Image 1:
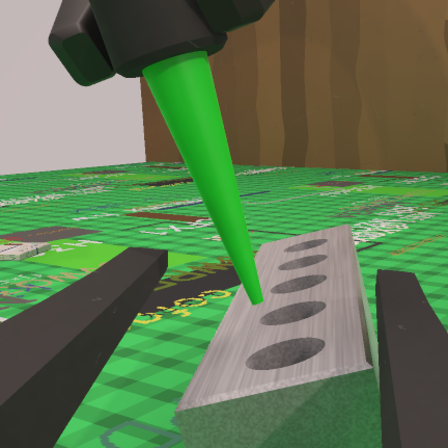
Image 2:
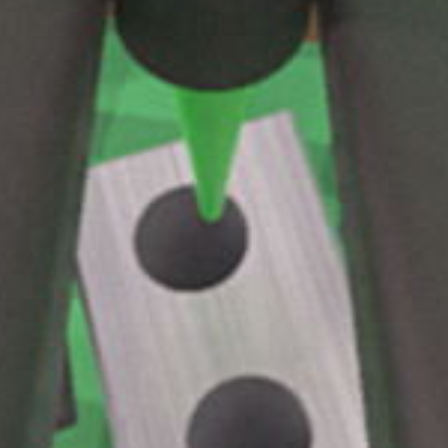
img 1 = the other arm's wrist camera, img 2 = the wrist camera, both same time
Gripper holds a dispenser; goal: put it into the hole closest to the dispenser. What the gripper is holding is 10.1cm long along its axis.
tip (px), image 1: (257, 302)
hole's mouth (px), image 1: (285, 353)
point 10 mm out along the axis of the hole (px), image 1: (269, 294)
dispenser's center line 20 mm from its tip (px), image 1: (216, 183)
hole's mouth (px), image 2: (191, 237)
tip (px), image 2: (211, 211)
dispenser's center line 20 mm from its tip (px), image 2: (211, 120)
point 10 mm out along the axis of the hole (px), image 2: (183, 197)
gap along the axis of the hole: 8.7 mm
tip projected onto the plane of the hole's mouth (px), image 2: (217, 246)
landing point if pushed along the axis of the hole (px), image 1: (271, 352)
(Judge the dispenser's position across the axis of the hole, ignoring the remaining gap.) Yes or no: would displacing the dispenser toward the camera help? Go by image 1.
Yes
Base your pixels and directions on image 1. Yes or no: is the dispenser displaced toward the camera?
No
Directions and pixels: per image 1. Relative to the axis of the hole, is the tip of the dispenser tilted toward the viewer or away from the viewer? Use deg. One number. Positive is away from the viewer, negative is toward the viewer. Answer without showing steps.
-1
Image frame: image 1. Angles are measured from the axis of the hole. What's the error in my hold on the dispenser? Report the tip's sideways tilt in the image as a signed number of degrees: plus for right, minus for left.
4°
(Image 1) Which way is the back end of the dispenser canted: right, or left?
It's canted left.
